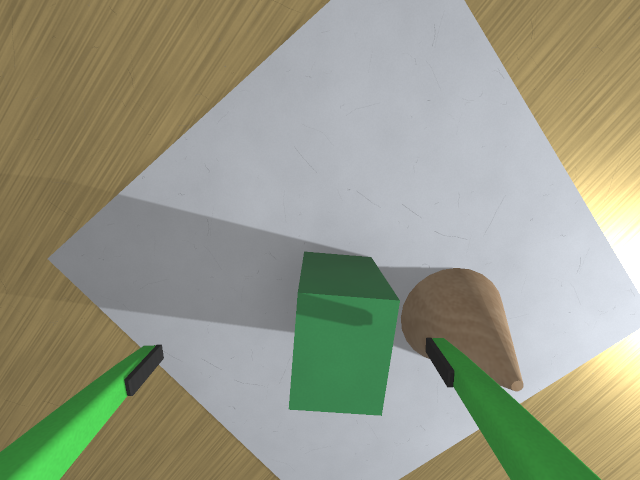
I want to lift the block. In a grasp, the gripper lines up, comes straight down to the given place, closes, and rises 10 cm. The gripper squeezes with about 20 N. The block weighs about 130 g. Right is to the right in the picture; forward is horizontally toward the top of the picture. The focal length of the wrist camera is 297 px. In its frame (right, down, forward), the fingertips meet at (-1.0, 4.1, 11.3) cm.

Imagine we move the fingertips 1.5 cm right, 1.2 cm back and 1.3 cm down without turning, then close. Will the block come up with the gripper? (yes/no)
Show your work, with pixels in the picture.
Open fingertips: (215, 357) and (446, 351)
Their height above the table: 5.9 cm
Way in: clear.
The fingers overlap it by 0.4 cm from their tips.
Width at the pads: 4.1 cm
Once gripped, the pads press on it about 5° from head-on.
Weight: about 130 g
Center of mass: (336, 320), 0.2 cm horizontally from the middle of where it's gripped
The pads can hold that.
Answer: yes

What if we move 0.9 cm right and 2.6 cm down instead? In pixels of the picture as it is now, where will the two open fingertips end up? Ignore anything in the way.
(210, 318) and (424, 313)

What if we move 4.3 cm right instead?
(276, 350) and (536, 343)

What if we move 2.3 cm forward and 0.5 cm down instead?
(163, 287) and (424, 281)

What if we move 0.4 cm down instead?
(168, 344) and (421, 338)

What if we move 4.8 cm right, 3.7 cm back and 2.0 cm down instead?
(294, 395) and (503, 390)

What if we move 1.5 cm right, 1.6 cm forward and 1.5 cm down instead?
(212, 295) and (450, 290)

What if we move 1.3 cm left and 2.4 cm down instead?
(161, 320) and (378, 314)
